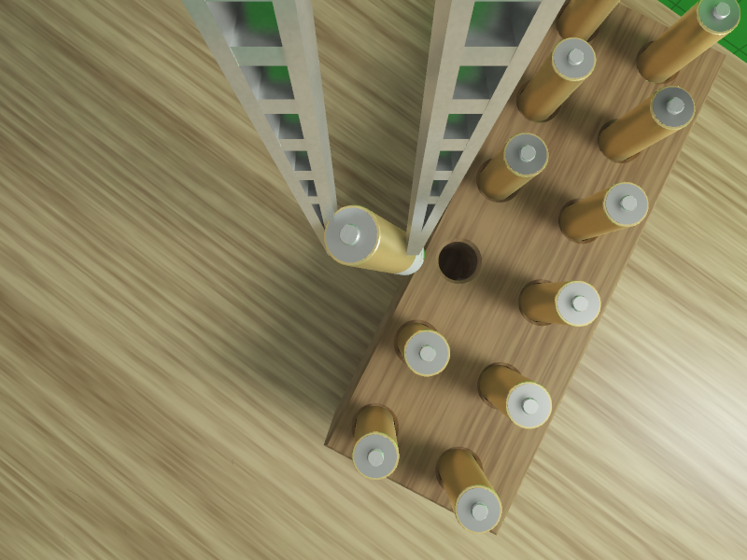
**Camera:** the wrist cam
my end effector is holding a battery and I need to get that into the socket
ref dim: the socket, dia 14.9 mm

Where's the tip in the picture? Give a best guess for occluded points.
(404, 255)

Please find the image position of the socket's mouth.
(458, 260)

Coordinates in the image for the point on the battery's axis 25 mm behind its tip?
(383, 247)

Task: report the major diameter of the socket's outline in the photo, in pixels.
40 px

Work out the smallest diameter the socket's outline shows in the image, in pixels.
39 px

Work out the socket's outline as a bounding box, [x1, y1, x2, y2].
[438, 241, 478, 280]

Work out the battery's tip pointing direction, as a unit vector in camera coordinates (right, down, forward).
[0.33, 0.03, 0.94]

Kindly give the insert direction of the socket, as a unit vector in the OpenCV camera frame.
[0.00, 0.05, 1.00]

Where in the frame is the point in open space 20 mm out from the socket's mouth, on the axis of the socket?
(472, 254)

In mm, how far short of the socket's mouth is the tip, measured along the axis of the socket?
Can't tell exactly when looking along the axis: about 6 to 21 mm. A side view would settle it.

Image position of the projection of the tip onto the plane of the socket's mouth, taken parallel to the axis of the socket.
(403, 257)

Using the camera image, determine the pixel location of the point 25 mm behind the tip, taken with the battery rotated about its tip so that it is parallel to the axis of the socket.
(411, 245)

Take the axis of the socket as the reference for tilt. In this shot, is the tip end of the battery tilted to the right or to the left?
It's tilted to the right.

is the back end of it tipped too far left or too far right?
left

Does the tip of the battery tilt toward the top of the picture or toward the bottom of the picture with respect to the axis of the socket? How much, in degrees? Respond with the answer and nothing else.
Up, 1 deg

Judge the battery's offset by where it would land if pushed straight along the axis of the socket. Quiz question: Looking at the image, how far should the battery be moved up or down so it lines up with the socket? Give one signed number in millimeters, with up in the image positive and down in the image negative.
-1 mm

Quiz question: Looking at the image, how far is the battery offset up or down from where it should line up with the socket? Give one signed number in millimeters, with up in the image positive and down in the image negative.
+1 mm
